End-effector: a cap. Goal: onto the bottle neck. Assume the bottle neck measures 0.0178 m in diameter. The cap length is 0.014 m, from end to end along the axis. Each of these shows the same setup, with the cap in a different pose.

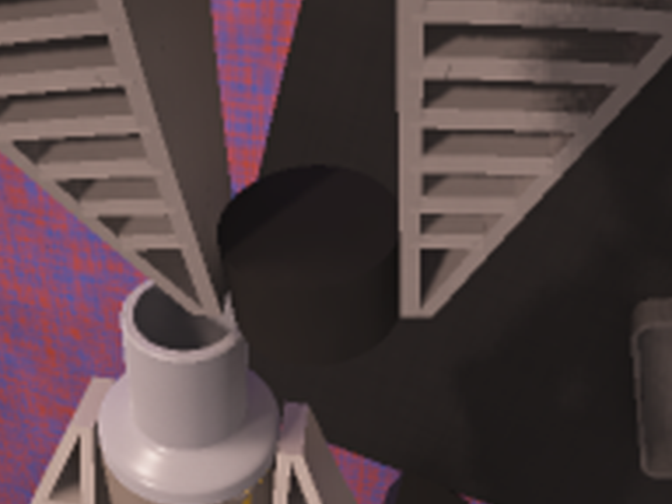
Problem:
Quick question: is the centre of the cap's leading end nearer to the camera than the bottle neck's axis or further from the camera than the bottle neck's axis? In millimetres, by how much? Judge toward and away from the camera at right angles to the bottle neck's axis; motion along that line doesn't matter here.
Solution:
further, 0.3 mm
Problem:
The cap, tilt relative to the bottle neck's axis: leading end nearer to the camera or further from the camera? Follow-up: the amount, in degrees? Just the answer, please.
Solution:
further, 4.0°

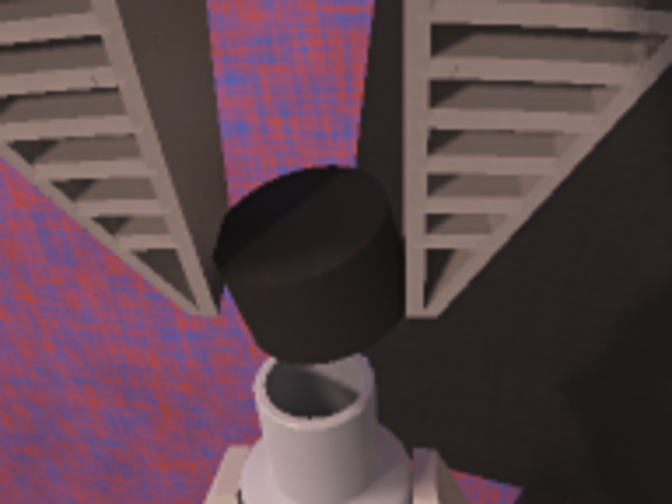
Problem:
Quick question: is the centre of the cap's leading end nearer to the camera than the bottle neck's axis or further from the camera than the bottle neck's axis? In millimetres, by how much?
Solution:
further, 0.7 mm
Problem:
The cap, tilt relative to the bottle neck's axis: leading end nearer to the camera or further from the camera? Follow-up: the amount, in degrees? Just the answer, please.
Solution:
further, 1.4°
